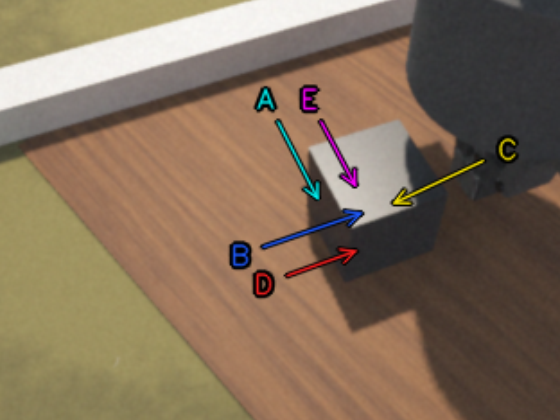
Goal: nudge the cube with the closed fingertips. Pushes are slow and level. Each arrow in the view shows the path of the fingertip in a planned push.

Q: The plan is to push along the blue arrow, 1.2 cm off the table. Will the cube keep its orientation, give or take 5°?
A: Yes
